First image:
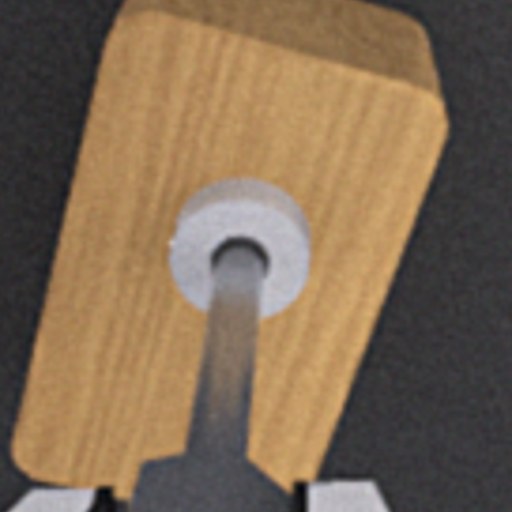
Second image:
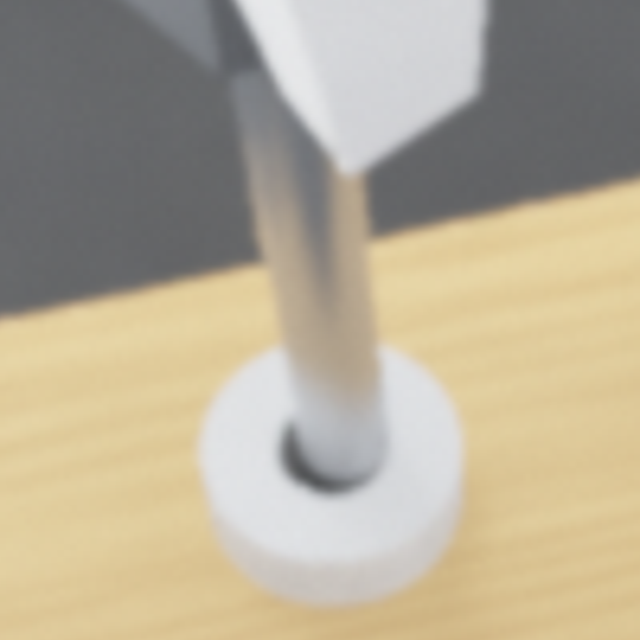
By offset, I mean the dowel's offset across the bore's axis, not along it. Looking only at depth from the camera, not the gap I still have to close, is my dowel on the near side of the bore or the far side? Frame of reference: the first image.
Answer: It's on the far side.

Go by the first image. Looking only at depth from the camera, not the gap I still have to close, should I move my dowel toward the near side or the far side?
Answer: Toward the near side.

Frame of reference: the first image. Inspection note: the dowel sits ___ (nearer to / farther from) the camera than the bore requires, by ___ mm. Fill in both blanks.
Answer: Farther from, 1.4 mm

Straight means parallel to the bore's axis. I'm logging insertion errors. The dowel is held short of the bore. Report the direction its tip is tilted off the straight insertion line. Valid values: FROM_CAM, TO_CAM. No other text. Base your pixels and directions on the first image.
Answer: FROM_CAM

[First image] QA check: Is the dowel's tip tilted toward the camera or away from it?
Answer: The tip is tilted 3° away from the camera.

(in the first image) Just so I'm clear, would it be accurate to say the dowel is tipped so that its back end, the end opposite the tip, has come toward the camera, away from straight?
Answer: Yes
